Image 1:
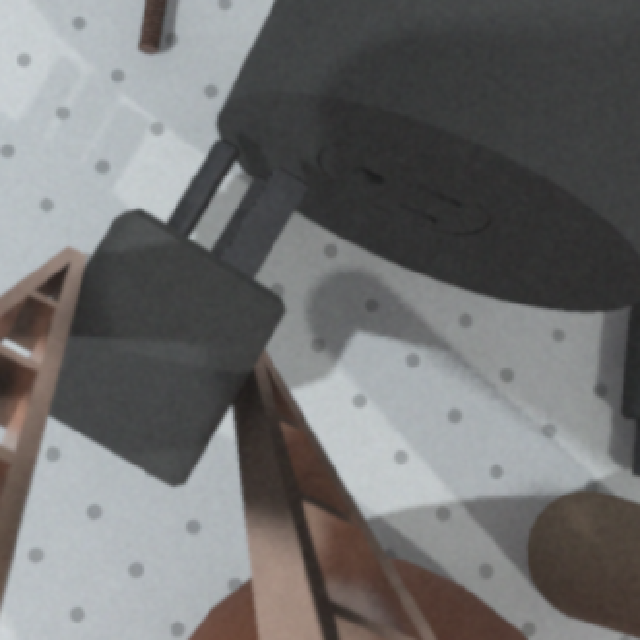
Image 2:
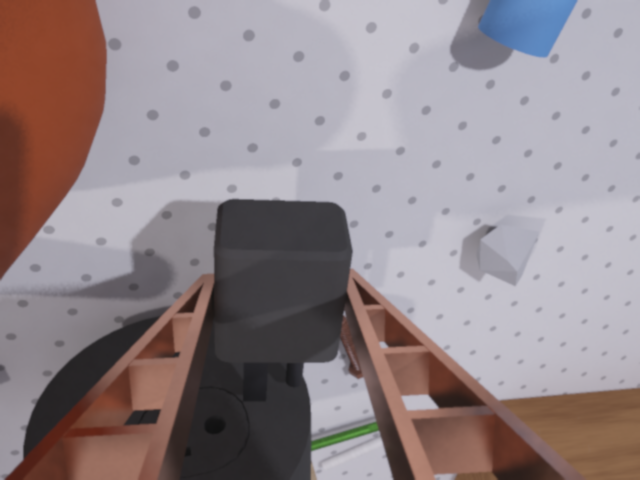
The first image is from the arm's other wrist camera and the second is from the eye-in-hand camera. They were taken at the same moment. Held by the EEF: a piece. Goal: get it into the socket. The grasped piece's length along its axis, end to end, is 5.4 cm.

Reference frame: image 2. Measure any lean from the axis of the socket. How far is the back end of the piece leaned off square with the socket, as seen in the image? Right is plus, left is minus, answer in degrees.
5°
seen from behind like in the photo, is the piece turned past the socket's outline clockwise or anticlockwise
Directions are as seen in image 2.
clockwise
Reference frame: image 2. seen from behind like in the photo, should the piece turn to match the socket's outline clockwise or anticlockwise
anticlockwise
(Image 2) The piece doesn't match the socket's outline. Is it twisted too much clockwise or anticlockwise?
clockwise
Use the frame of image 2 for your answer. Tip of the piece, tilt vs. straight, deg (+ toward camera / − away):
2°
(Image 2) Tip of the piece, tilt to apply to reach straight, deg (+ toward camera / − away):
-2°
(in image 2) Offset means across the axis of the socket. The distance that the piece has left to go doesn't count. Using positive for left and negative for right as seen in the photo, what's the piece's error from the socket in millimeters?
-23 mm
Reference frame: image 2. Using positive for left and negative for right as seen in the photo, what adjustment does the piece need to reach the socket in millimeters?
+23 mm
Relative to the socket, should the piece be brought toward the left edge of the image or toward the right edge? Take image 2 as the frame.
It should be brought toward the left edge.
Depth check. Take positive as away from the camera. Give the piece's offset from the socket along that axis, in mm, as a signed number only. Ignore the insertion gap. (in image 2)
+8
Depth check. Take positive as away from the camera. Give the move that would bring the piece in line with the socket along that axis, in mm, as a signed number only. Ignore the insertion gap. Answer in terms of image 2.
-8
